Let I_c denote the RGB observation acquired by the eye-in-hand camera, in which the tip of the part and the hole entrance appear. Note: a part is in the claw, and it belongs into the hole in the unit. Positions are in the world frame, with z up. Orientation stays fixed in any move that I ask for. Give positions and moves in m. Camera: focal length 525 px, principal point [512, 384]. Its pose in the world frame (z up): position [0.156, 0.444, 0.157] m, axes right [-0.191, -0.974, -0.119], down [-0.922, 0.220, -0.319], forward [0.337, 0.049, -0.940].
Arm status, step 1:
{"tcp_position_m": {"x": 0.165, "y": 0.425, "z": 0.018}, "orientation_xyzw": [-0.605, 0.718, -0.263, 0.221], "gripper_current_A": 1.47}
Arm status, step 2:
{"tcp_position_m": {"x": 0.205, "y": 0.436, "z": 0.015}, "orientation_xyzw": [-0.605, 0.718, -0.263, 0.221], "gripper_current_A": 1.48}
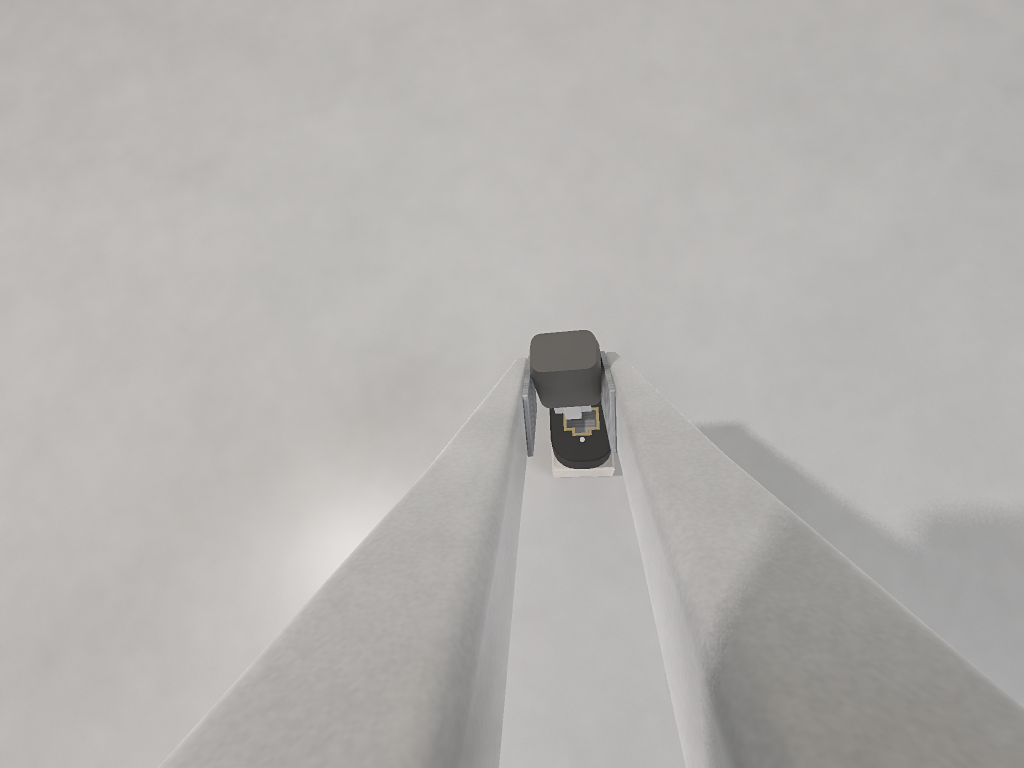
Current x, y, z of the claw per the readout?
{"x": 0.205, "y": 0.436, "z": 0.015}
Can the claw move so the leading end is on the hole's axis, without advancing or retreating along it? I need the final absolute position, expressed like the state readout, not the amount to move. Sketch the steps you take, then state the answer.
Now at {"x": 0.205, "y": 0.436, "z": 0.015}
Move by {"x": 0.005, "y": -0.004, "z": 0.000}
x: 0.205 + 0.005 = 0.210
y: 0.436 - 0.004 = 0.432
z: 0.015 + 0.000 = 0.015
=> {"x": 0.210, "y": 0.432, "z": 0.015}
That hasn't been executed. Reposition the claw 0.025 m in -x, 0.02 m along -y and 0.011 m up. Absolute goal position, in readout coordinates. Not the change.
{"x": 0.180, "y": 0.416, "z": 0.026}
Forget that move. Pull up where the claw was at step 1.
{"x": 0.165, "y": 0.425, "z": 0.018}
